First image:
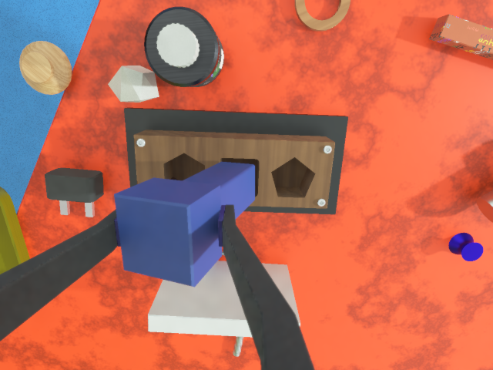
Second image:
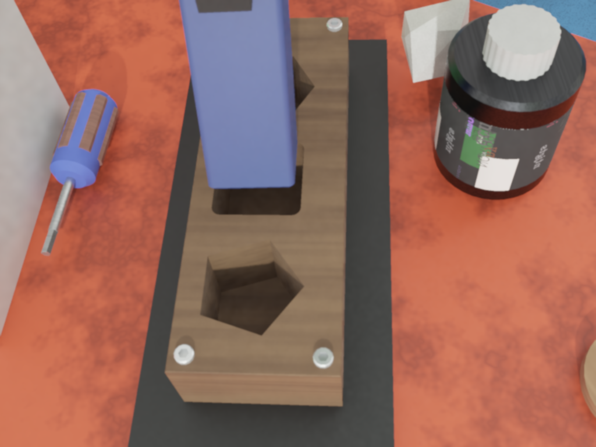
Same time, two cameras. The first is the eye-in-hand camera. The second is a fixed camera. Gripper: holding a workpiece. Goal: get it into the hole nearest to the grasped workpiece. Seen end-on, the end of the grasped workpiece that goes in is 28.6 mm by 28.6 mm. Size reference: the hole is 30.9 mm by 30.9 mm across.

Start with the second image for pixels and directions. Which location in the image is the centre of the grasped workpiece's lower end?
[254, 165]
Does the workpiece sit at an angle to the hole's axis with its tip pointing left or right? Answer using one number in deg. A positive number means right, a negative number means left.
-4.4
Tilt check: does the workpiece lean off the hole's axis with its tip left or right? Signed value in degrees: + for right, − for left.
-4.4
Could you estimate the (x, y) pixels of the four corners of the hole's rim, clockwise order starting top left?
[220, 142], [304, 142], [300, 215], [210, 214]
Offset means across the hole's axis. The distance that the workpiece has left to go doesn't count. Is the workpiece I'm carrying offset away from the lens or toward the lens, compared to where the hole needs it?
It's offset away from the lens.
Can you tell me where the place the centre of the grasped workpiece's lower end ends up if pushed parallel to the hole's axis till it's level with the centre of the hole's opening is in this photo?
[257, 176]
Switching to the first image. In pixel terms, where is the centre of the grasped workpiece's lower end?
[237, 181]
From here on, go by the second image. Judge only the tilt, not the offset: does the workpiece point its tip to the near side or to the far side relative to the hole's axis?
Near side
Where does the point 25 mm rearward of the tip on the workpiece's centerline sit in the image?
[247, 101]
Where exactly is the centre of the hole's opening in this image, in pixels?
[258, 177]
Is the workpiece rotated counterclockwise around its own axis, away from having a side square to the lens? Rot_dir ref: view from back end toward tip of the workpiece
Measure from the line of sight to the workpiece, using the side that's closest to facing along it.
No
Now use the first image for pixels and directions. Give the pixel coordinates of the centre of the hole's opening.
[238, 177]
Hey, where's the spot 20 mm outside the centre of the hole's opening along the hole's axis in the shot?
[238, 185]
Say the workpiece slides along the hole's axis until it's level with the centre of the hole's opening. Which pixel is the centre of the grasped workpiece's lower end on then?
[237, 178]
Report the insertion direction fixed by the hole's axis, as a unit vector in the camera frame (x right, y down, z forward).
[0.00, -0.30, 0.95]
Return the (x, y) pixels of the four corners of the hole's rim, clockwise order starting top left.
[219, 157], [259, 159], [257, 197], [218, 195]
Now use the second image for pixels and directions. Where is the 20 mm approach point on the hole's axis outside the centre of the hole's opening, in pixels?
[251, 142]
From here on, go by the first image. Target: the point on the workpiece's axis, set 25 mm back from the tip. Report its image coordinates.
[224, 190]
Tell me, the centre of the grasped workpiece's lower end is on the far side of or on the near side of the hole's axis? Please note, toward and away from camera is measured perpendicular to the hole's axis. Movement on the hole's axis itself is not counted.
Far side
